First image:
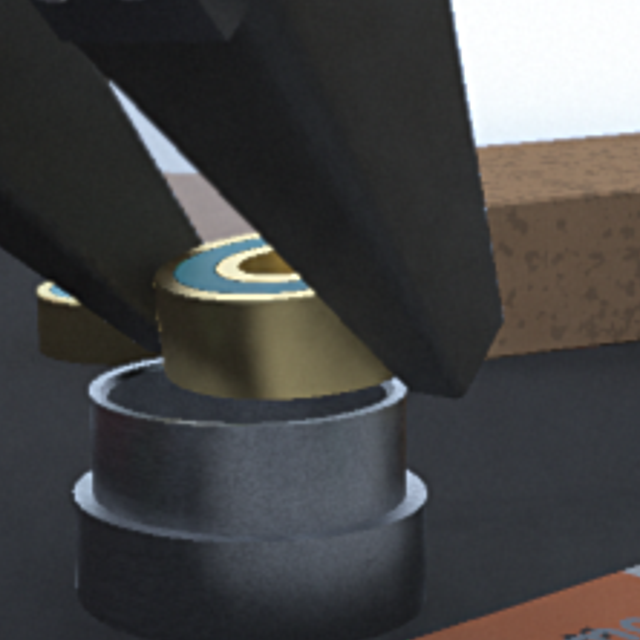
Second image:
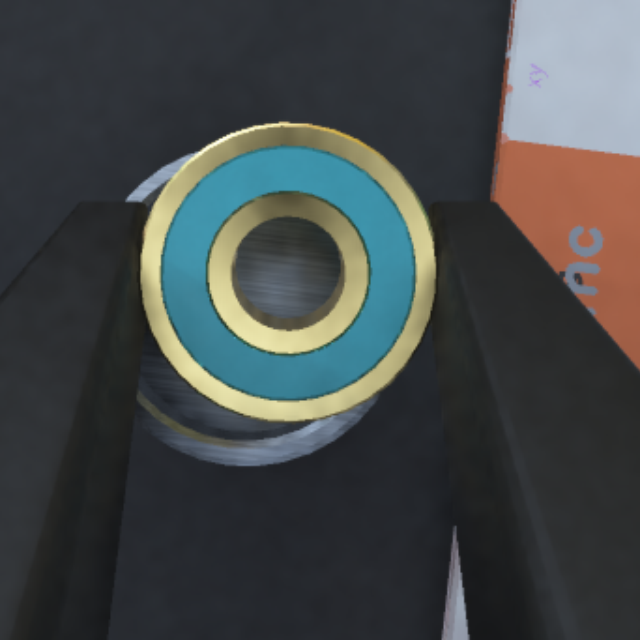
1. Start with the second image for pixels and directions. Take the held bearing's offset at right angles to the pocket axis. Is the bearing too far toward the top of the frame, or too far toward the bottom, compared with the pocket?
Too far toward the top
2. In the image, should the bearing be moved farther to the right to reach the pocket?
No
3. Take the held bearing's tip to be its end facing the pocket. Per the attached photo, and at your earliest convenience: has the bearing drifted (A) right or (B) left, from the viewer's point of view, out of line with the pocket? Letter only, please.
A
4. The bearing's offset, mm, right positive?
4.4 mm
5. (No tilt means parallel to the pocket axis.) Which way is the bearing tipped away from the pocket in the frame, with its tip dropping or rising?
rising
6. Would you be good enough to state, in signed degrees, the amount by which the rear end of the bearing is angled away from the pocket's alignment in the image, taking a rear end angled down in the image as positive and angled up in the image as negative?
+7°
